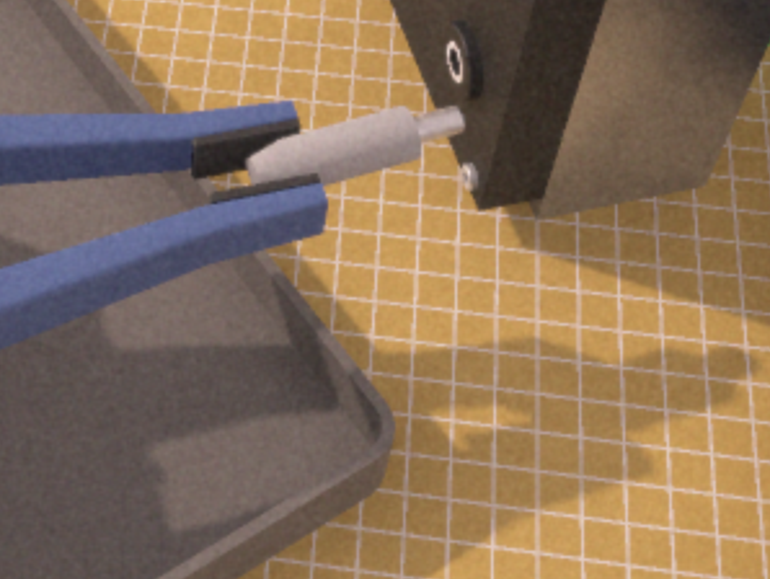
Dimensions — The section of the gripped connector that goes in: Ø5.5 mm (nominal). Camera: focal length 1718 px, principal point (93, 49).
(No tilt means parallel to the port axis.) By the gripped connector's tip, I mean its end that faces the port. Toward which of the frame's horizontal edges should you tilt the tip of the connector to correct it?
Toward the bottom edge

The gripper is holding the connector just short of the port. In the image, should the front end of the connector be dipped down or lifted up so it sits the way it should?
down

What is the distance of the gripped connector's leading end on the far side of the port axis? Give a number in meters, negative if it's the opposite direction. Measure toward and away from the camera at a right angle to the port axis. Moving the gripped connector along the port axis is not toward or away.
-0.0222

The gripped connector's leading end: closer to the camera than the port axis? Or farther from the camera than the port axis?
Closer

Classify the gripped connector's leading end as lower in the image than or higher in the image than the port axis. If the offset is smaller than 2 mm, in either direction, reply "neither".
Lower

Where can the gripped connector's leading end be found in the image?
(461, 118)

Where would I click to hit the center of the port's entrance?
(455, 61)

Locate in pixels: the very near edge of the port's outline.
(459, 60)

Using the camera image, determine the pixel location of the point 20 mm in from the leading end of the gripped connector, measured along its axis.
(366, 144)

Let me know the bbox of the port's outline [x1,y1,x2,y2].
[449, 47, 460, 76]

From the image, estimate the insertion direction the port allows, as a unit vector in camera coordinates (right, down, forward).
[0.98, -0.18, 0.11]

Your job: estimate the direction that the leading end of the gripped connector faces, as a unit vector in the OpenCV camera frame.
[0.95, -0.25, 0.17]

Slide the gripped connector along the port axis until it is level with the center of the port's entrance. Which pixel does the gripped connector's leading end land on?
(500, 110)

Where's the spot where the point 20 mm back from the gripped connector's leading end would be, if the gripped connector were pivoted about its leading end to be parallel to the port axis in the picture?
(362, 137)

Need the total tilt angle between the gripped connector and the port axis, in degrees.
5
